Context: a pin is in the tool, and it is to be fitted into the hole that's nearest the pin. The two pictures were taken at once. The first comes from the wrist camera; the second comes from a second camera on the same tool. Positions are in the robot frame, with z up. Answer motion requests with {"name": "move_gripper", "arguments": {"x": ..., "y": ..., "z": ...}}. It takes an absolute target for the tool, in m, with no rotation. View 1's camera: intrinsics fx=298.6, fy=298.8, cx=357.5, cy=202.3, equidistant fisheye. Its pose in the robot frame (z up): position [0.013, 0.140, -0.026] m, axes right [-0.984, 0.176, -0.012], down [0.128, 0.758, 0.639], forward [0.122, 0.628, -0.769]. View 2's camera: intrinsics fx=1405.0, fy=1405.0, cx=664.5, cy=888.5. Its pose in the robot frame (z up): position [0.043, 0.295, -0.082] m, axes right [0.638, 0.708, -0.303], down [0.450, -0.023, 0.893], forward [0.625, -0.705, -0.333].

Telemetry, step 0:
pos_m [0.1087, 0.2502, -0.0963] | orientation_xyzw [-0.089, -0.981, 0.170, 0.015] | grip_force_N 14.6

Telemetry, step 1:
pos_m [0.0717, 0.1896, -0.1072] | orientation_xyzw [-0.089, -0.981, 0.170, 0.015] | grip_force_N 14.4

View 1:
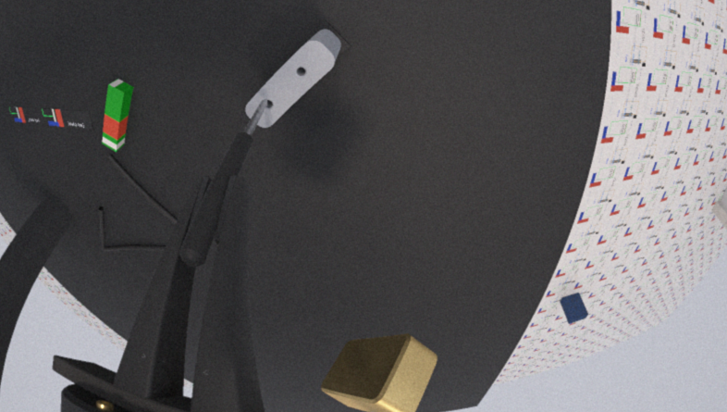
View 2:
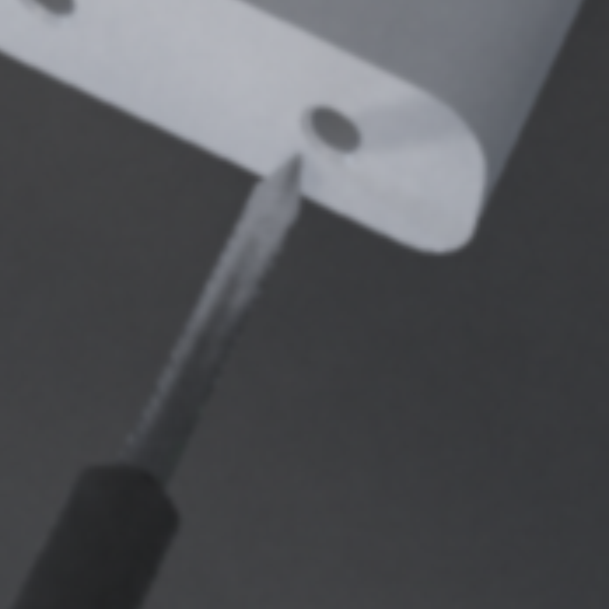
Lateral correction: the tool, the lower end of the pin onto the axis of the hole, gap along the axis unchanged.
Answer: {"name": "move_gripper", "arguments": {"x": 0.0724, "y": 0.1935, "z": -0.1072}}

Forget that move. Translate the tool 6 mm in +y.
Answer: {"name": "move_gripper", "arguments": {"x": 0.0717, "y": 0.1956, "z": -0.1072}}
